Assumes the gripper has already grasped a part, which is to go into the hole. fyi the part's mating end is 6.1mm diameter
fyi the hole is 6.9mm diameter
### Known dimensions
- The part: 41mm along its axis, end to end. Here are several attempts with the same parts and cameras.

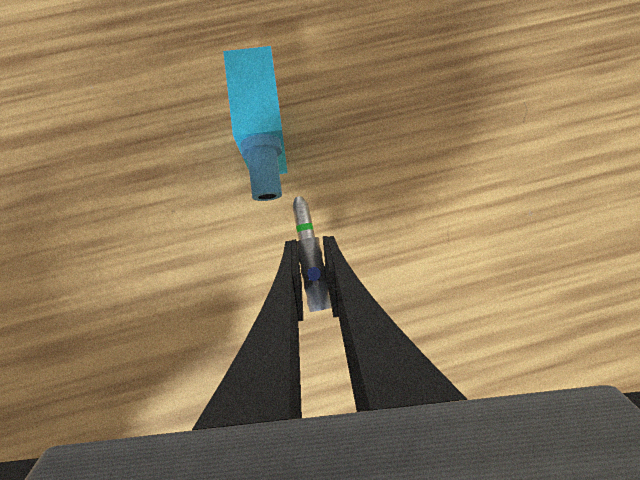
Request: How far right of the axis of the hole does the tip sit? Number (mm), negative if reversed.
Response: +11.4
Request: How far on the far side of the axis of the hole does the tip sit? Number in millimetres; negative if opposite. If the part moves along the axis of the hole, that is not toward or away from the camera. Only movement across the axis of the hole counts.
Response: -2.7
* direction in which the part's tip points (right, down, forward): [-0.20, -0.97, 0.14]

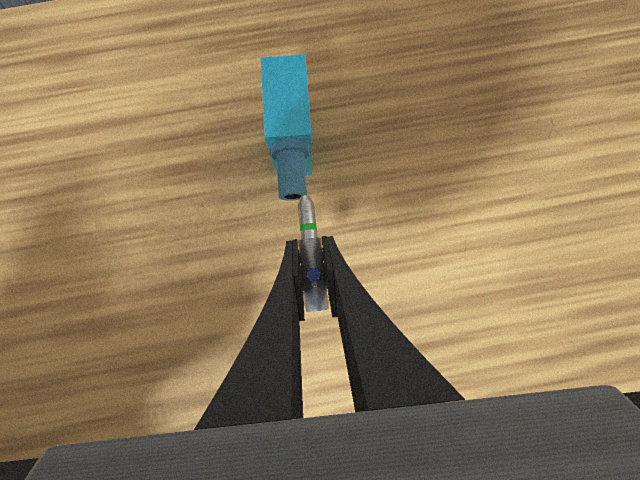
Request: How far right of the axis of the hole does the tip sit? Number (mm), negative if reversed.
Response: +4.5
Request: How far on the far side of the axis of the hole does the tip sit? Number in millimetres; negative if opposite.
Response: -9.1
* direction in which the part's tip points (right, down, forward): [-0.11, -0.99, 0.12]

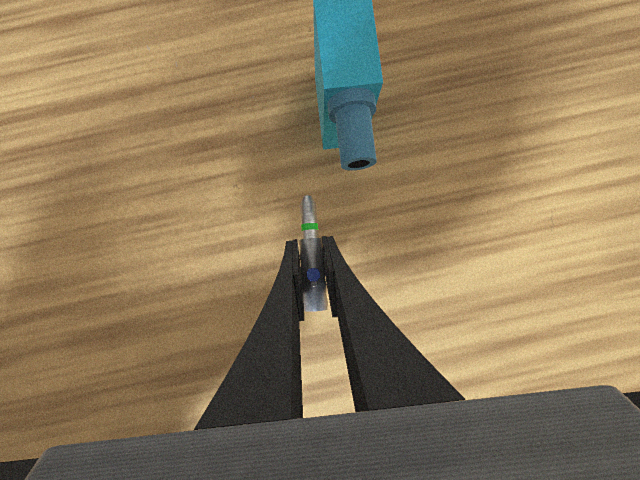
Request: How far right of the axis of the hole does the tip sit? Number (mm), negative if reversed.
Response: -18.4
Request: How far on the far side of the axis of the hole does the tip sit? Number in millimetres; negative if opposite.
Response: +16.0
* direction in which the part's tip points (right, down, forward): [-0.08, -0.99, 0.12]

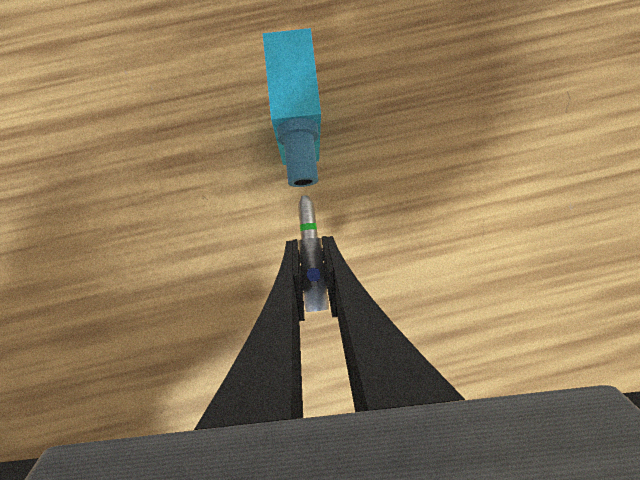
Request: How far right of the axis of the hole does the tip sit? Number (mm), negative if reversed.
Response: 0.0
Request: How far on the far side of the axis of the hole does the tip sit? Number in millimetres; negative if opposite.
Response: 0.0
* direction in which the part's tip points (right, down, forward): [-0.11, -0.99, 0.12]

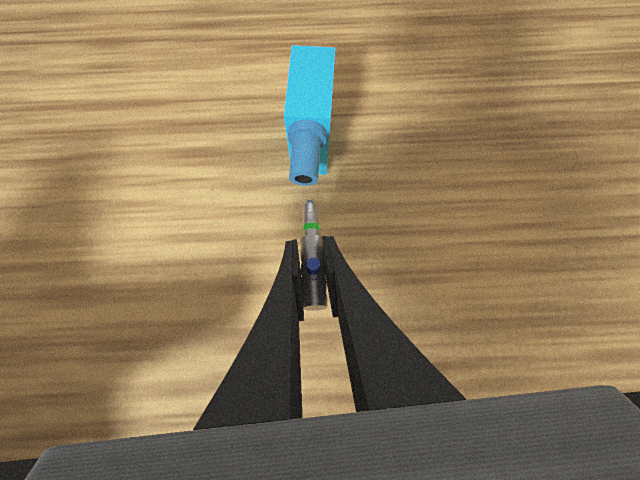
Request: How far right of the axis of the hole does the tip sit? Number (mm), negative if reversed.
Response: +3.2
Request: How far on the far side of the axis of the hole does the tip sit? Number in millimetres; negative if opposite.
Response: +2.5
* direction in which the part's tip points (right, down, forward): [-0.04, -0.92, 0.39]

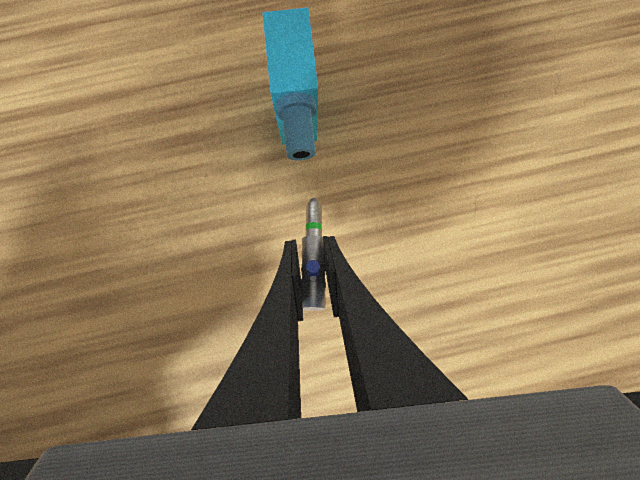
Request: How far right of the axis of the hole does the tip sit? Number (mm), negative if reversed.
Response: +2.8
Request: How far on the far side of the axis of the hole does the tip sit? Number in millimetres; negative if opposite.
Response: +0.6
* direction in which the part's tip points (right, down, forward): [0.01, -0.94, 0.33]

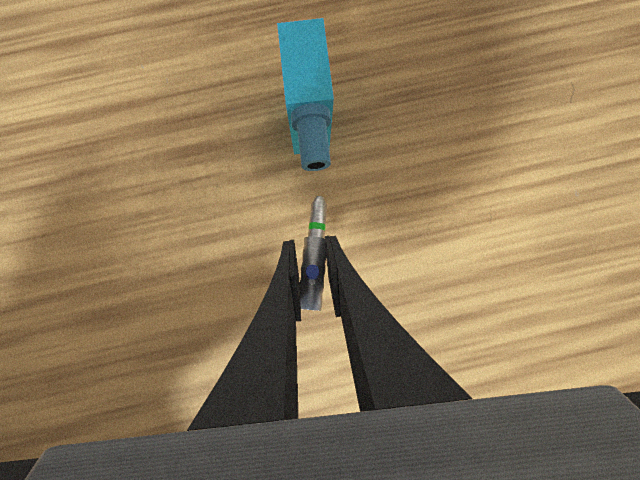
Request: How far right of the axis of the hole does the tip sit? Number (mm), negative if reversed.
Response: -0.1
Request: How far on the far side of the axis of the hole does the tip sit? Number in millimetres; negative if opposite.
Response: -1.4
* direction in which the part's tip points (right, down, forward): [0.09, -0.98, 0.20]

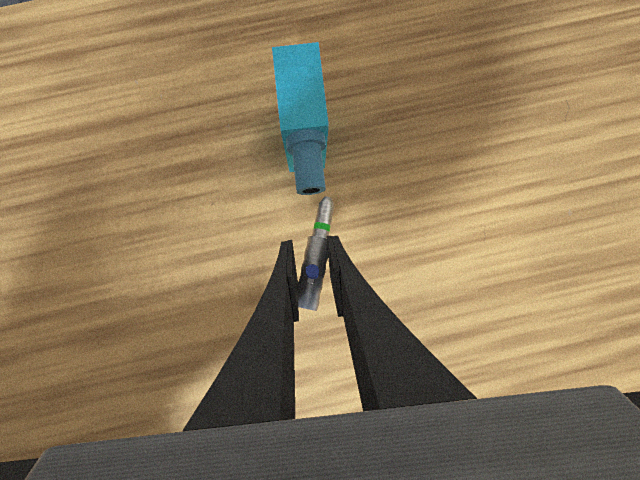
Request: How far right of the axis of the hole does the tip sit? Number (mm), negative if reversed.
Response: +5.9
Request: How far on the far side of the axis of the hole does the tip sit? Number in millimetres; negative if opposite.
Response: -2.6
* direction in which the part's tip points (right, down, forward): [0.20, -0.96, 0.19]
